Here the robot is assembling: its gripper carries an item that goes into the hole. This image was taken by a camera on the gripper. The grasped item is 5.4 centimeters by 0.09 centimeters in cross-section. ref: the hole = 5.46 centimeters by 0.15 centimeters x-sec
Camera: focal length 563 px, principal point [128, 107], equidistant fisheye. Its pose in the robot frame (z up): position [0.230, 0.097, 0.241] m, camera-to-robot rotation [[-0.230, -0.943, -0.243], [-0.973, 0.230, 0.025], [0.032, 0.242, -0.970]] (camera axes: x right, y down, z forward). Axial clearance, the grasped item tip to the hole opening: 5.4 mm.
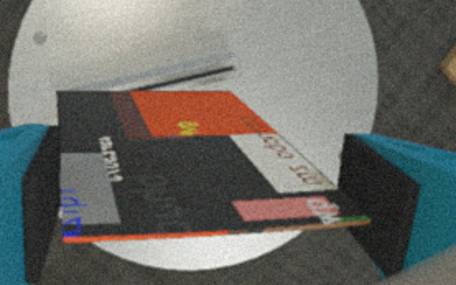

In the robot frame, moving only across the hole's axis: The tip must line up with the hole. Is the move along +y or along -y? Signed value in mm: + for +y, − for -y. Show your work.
Move right ≈ 1.4 mm, along [-0.23, -0.97, 0.00]
Move down in the image ≈ 0.0 mm, along [-0.97, 0.23, 0.00]
y: 1.4 × -0.97 + 0.0 × 0.23 = -1.4 mm
=> -1.4
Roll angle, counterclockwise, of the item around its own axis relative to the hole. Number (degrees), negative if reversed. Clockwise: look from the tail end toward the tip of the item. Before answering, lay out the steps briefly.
Across its tip, its midline runs from [60, 92] to [226, 92]
Matched to the hole, that would run from [63, 113] to [225, 71]
So it's rolled about 15° clockwise
=> -15
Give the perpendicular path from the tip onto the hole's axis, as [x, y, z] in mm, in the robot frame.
[-0.3, -1.4, 0.0]
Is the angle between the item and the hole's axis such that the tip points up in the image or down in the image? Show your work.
Tip at [145, 92]
50 mm back along its center line: [182, 152]
If it were straight, that would be at [159, 141]
The difference has a component of 12.1 px down in the image
At about 4.36 px/mm, that's 12.1 / 4.36 = 2.8 mm
Its tail end leans asin(2.8 / 50) = 3° that way, so its tip points up in the image
=> Up
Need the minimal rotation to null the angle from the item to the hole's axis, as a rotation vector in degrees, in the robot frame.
[-5, 4, 0]
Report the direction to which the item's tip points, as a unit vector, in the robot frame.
[0.08, 0.09, -0.99]
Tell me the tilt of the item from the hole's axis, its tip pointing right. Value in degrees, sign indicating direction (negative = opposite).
-6
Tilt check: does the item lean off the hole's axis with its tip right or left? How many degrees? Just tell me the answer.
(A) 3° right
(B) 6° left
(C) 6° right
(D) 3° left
B
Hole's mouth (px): [149, 88]
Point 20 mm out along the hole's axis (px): [154, 103]
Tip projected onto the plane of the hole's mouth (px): [144, 88]
